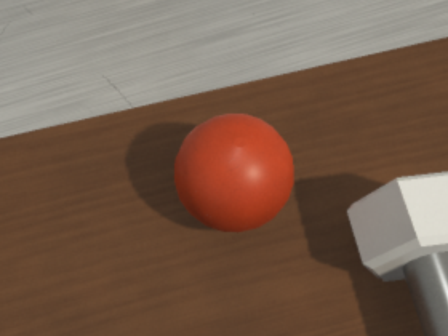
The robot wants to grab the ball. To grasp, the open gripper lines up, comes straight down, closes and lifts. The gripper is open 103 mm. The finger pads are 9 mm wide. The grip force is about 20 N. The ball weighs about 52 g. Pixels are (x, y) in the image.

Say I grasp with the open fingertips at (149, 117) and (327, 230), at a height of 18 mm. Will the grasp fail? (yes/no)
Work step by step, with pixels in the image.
Way in: clear.
The fingers overlap it by 37 mm from their tips.
Width at the pads: 54 mm
Once gripped, the pads press on it head-on.
Weight: about 52 g
Center of mass: (233, 173), 6 mm horizontally from the middle of where it's gripped
The pads can hold that.
Answer: no
